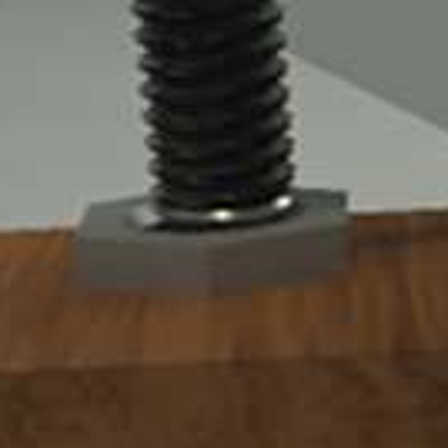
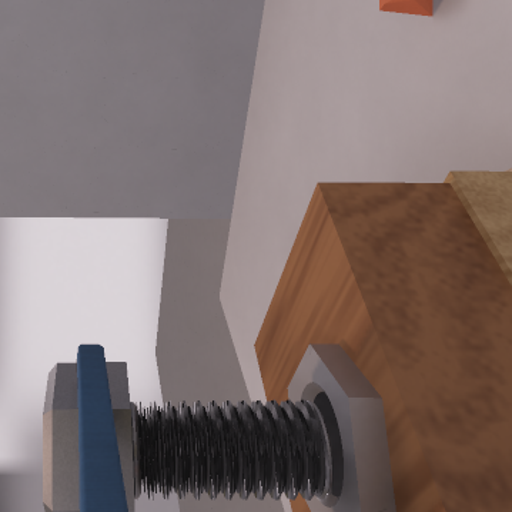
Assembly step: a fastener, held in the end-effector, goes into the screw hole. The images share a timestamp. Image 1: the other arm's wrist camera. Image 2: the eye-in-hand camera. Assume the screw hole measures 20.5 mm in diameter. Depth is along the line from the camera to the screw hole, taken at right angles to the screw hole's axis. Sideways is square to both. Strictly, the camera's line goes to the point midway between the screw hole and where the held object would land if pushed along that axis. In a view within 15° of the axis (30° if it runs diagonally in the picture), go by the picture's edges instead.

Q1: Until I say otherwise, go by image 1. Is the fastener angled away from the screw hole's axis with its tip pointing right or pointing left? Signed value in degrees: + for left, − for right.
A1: -0.7
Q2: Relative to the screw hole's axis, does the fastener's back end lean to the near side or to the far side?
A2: Near side
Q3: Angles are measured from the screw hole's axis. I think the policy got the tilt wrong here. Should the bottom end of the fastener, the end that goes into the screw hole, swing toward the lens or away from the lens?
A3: toward
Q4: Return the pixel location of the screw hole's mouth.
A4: [214, 212]
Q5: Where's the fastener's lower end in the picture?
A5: [225, 206]
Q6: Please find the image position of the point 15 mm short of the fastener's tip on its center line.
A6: [214, 86]
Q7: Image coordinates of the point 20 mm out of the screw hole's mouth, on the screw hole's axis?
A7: [201, 50]
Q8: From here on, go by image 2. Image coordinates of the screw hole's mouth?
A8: [319, 442]
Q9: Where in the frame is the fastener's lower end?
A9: [318, 448]
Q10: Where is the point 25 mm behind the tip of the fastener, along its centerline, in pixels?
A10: [199, 448]
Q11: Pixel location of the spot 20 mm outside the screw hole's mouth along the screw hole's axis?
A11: [225, 441]
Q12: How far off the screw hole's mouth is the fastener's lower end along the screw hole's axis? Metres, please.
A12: 0.0007 m
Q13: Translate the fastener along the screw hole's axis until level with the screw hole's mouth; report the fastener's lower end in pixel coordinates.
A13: [321, 448]
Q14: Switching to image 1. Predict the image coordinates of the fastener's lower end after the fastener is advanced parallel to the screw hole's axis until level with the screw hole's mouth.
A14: [225, 211]
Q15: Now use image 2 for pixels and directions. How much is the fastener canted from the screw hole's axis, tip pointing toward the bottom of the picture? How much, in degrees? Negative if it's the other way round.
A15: -0.9
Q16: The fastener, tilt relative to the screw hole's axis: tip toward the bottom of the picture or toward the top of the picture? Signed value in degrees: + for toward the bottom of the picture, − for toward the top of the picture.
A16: -0.9
